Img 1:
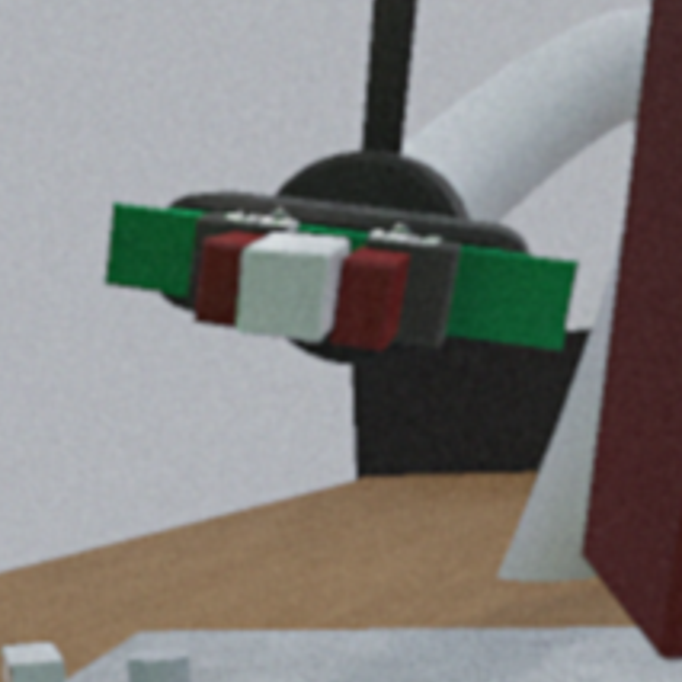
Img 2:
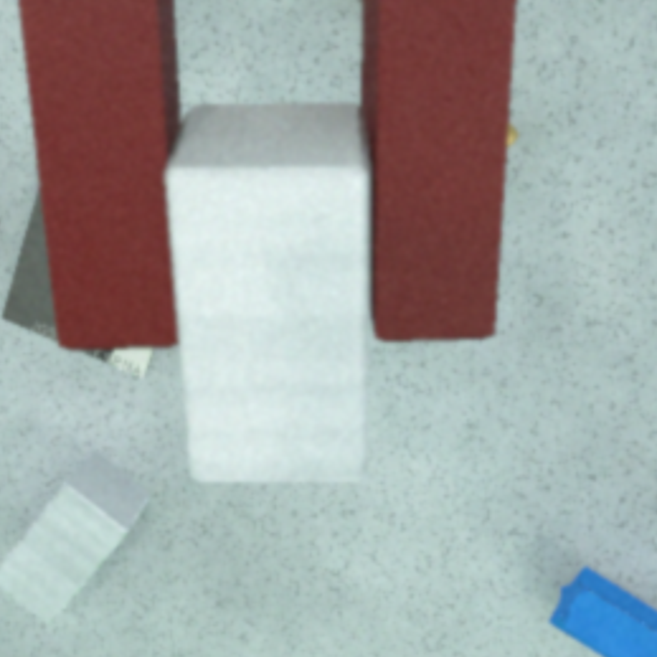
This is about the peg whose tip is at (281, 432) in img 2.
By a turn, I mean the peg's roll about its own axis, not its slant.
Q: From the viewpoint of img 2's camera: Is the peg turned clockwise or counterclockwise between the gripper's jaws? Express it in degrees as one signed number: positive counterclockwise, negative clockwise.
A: -3
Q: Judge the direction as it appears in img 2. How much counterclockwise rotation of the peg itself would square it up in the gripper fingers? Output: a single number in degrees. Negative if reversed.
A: 3
